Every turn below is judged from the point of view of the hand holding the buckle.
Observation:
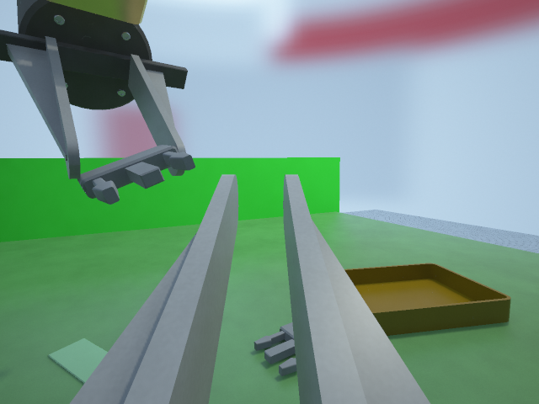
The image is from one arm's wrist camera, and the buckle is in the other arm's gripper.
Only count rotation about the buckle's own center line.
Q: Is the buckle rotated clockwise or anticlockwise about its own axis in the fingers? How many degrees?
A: clockwise, 22 degrees
